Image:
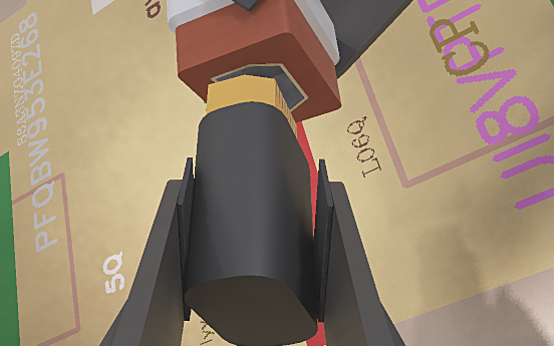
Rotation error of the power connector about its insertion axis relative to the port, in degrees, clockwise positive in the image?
+5
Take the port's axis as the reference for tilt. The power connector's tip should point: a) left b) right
a
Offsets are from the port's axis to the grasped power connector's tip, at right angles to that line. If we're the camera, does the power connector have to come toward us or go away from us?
away from us
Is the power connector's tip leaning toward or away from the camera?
It's leaning away from the camera.
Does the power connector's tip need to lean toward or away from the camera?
It needs to lean toward the camera.
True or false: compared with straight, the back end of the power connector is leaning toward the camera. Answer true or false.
true
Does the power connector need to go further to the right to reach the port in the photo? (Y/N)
Y
